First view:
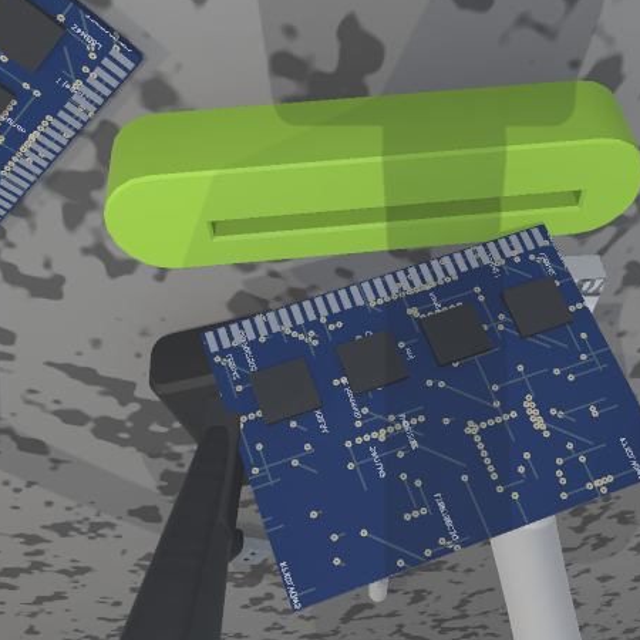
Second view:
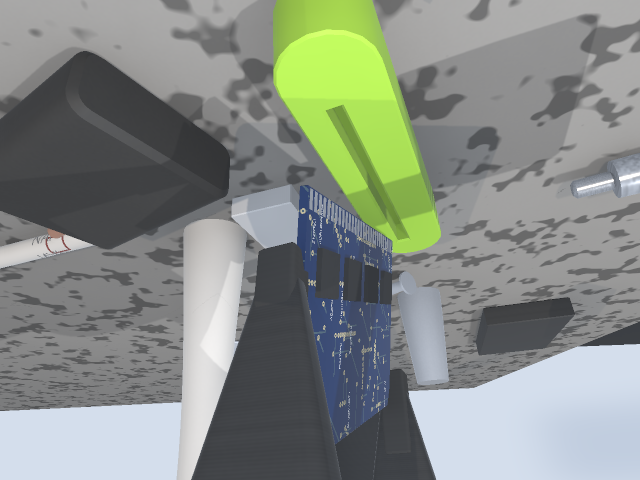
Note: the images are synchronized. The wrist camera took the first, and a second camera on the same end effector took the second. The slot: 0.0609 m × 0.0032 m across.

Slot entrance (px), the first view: (398, 215)
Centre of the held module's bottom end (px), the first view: (377, 278)
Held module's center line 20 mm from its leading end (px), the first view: (422, 384)
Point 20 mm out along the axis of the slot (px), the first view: (414, 307)
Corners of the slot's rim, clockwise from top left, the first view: (210, 224), (582, 192), (578, 207), (214, 239)
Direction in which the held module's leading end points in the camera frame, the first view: [-0.35, -0.89, 0.30]
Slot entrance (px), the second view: (376, 190)
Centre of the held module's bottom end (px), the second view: (358, 220)
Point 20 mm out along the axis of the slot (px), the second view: (387, 265)
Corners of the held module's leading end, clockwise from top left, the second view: (302, 186), (310, 186), (391, 239), (386, 239)
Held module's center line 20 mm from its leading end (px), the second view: (355, 308)
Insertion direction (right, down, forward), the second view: [-0.06, -0.89, 0.45]
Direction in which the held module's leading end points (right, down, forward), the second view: [0.05, -0.99, 0.15]
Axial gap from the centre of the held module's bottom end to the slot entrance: 9 mm
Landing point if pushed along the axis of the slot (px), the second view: (354, 185)
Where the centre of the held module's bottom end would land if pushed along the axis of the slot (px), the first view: (371, 237)
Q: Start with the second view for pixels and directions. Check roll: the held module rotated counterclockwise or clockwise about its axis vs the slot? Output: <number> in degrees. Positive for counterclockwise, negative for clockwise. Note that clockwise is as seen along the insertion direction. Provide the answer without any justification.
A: 1
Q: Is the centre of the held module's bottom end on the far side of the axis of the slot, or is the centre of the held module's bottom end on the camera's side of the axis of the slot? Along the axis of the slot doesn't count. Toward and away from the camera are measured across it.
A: Camera's side
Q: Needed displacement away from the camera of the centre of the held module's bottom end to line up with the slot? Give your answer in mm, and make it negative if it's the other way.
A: 4
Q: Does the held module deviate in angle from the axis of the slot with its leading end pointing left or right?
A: Right
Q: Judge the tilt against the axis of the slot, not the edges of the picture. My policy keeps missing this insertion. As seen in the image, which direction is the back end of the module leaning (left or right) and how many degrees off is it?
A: Left, 8 degrees
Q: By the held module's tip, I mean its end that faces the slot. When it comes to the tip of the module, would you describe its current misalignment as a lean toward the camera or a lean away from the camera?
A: Toward
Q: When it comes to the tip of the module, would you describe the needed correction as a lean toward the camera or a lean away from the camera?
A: Away
